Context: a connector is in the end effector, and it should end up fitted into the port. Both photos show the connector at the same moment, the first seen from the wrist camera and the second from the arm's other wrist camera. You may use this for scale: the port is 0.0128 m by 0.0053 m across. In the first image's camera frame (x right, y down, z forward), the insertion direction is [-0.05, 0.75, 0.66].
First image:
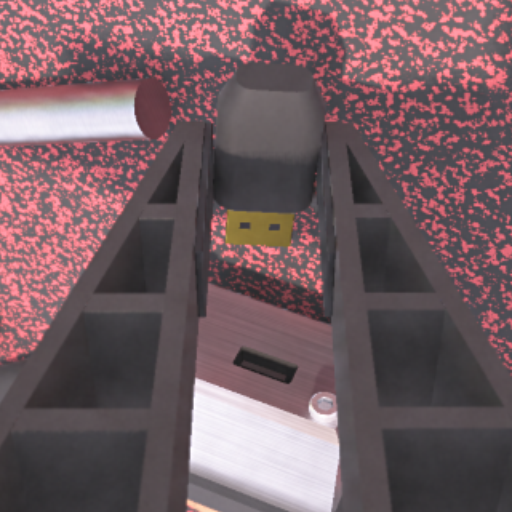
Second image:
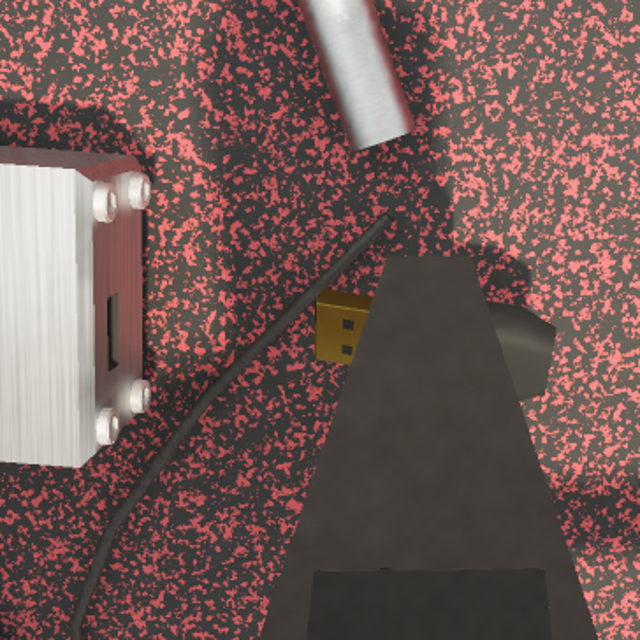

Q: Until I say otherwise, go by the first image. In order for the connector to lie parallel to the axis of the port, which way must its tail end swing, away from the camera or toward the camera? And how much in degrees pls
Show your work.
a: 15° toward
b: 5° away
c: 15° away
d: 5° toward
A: Tip at (257, 236)
30 mm back along its center line: (270, 120)
If it were straight, that would be at (263, 109)
The difference has a component of 9.8 px toward the camera
At about 3.82 px/mm, that's 9.8 / 3.82 = 2.6 mm
Its tail end leans asin(2.6 / 30) = 5° that way, so its tip points away from the camera
=> b
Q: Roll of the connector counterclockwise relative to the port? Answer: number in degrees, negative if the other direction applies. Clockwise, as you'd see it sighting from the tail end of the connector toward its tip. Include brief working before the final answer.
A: Across its tip, its midline runs from (225, 235) to (290, 238)
Matched to the port, that would run from (228, 225) to (287, 248)
So it's rolled about 23° counterclockwise
=> 23
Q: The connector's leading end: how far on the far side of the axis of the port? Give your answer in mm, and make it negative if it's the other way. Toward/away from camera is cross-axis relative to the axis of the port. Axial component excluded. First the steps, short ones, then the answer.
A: The first image: tip at (257, 236), port at (265, 364)
The second image: tip at (317, 324), port at (113, 332)
Let g be the gap along the axis, d the offset away from the first image's camera, and s the offset to the right in the first image
s ≈ -2.7 mm
In the first image it looks 23.0 mm out along the axis: 0.61 g + 0.79 d + 0.01 s = 23.0
In the second image it looks 32.5 mm out along the axis: 0.95 g + 0.26 d + 0.19 s = 32.5
Solving: g = 33.9 mm, d = 2.9 mm
=> 2.9
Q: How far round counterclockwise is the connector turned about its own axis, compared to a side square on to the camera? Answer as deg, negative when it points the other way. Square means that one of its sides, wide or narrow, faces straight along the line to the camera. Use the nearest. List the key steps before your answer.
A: Across its tip, its midline runs from (225, 235) to (290, 238)
Square to the camera, that would run from (225, 233) to (290, 240)
So it's rolled about 4° counterclockwise
=> 4
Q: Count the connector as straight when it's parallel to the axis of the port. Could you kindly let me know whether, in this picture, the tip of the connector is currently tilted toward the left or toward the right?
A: The tip is tilted toward the left.
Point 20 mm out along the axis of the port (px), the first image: (269, 300)
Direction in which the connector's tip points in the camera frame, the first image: [-0.09, 0.69, 0.72]
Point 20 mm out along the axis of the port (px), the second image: (231, 341)
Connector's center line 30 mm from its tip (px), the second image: (493, 352)
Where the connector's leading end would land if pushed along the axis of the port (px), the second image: (116, 309)
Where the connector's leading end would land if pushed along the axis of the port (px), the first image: (252, 352)
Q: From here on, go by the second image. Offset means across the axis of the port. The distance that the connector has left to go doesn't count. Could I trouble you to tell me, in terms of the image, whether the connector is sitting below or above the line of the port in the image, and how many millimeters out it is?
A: Above, 3.9 mm
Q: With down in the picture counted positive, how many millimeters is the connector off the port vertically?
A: -3.9 mm
